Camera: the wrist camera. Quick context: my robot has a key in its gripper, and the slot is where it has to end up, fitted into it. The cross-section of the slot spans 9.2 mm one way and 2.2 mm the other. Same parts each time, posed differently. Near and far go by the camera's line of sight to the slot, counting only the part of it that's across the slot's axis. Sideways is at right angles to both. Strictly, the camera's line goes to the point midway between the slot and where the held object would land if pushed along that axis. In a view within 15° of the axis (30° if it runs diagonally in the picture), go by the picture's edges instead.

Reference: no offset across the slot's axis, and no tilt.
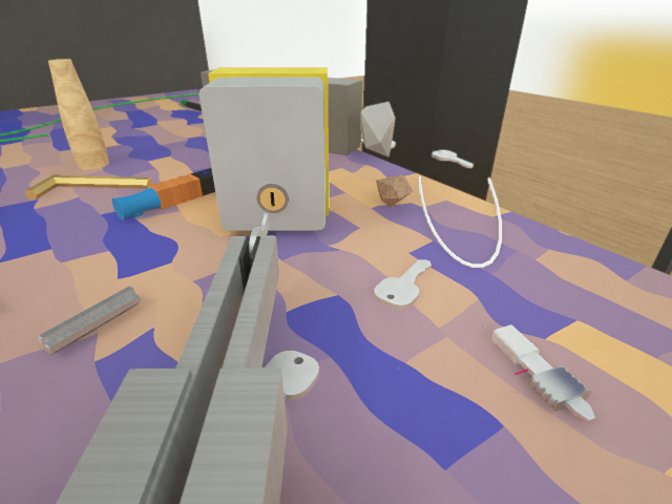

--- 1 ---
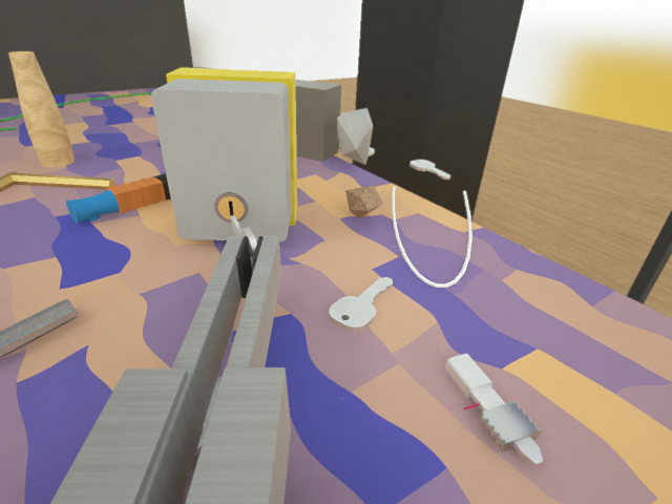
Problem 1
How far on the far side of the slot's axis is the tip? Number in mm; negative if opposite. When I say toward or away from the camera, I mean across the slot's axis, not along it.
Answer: -2
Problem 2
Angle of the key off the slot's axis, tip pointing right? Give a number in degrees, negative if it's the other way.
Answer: -23
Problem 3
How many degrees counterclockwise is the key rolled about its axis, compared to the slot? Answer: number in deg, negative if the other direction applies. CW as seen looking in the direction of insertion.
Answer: 2
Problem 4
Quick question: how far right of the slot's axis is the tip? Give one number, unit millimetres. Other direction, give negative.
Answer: 3
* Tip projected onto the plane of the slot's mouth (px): (237, 208)

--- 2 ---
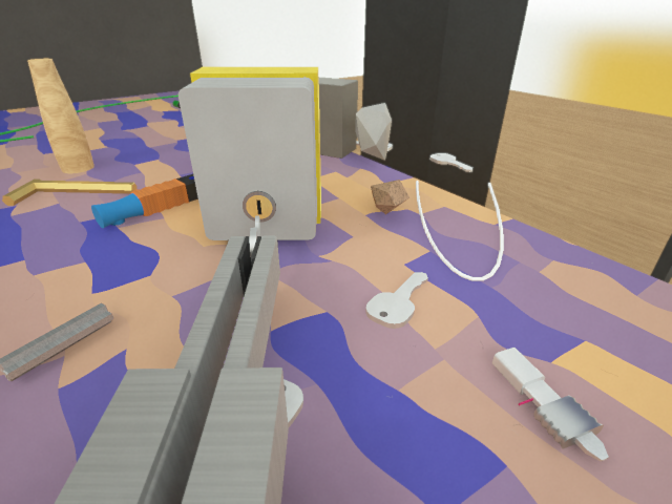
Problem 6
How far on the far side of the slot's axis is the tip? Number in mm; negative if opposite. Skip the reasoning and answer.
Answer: 4
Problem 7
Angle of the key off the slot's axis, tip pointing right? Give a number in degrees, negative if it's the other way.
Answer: -6
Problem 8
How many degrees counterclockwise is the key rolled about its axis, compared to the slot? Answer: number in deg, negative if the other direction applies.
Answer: 0
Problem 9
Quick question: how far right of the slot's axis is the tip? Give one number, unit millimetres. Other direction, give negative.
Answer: 2
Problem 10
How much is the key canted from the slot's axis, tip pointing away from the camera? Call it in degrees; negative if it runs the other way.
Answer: 5
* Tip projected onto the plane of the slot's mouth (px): (260, 213)

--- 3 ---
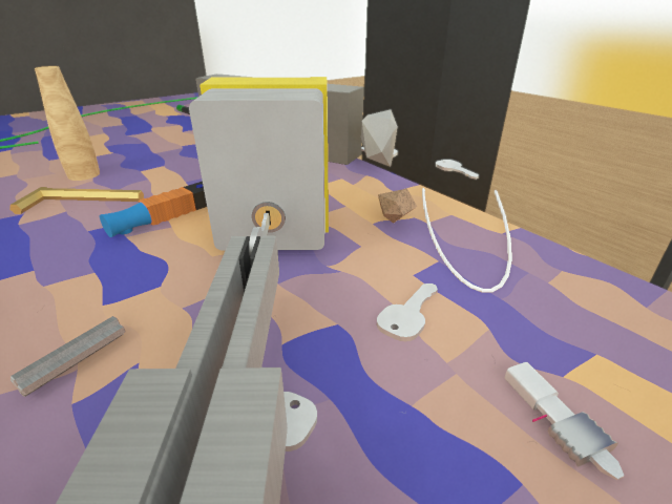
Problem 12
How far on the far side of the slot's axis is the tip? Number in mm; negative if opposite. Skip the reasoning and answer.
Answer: -3
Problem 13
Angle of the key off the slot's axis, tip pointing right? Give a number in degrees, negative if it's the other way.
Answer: 0
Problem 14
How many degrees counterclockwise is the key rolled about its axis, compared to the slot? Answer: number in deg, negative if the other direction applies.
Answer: 0
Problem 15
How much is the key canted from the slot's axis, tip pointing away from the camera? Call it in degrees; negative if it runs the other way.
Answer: 0
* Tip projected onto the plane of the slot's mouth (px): (268, 213)

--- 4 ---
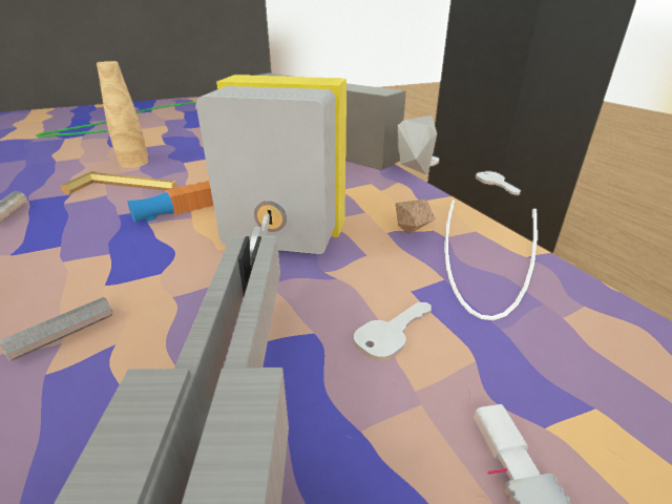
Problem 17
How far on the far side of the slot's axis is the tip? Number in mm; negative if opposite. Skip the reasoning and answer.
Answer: -2
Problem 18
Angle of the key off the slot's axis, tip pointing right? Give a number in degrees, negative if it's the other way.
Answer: -9
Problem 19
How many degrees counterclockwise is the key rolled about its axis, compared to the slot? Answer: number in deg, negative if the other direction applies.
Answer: -3
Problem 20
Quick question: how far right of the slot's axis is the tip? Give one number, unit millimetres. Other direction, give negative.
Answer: -1
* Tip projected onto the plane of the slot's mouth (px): (269, 213)

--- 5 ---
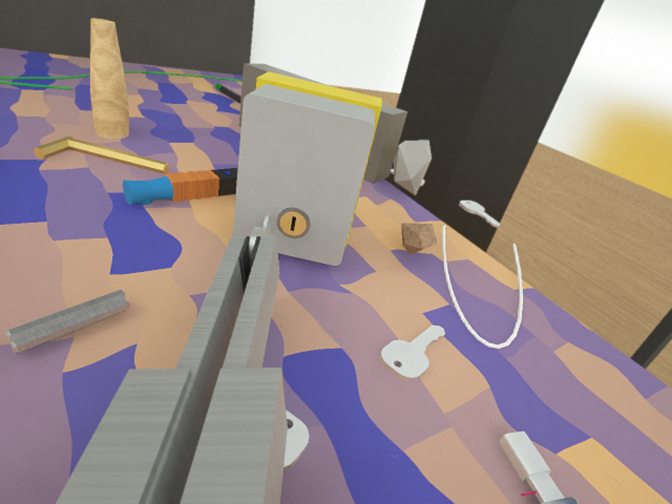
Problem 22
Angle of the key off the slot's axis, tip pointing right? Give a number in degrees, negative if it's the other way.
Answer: -4
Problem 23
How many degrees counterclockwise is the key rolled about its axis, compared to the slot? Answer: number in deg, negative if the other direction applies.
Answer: 12
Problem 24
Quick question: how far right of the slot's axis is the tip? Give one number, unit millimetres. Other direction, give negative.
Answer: -13
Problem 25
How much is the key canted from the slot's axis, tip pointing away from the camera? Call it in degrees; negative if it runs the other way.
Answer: 3
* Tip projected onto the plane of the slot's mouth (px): (269, 217)

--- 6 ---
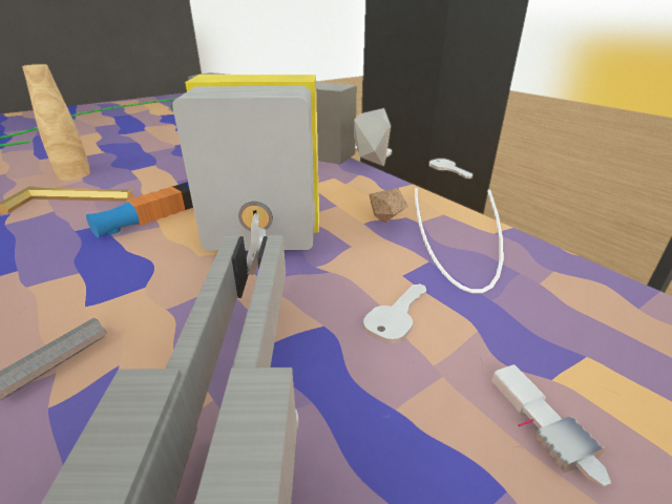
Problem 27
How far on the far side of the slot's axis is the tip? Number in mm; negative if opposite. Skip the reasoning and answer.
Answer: -1
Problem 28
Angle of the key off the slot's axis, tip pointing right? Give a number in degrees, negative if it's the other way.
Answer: -9
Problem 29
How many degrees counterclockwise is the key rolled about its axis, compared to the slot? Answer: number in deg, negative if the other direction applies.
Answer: -24
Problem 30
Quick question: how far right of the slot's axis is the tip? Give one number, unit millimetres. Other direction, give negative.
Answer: 0
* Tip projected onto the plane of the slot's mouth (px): (255, 215)

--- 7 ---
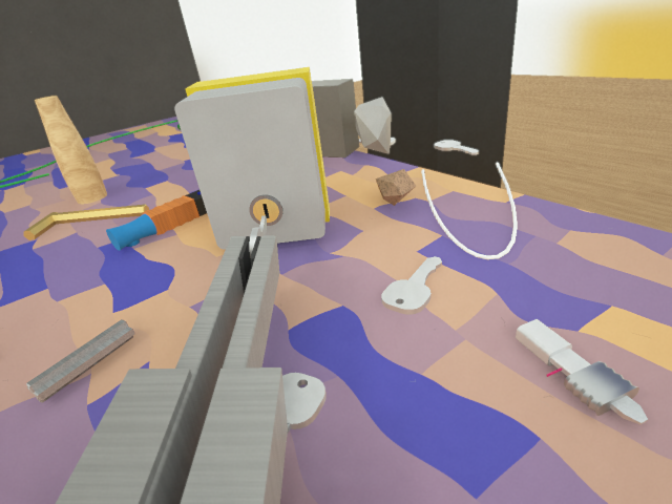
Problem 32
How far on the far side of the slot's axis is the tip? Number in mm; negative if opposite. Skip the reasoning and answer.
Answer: 2
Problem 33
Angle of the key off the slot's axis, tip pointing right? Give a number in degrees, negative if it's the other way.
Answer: -1
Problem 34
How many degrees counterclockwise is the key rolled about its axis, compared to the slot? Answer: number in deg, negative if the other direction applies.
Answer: -7
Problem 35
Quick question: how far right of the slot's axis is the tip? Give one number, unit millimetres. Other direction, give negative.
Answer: 1
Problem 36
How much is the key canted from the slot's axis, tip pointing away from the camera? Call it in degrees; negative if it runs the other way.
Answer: 2
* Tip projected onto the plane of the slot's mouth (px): (266, 213)
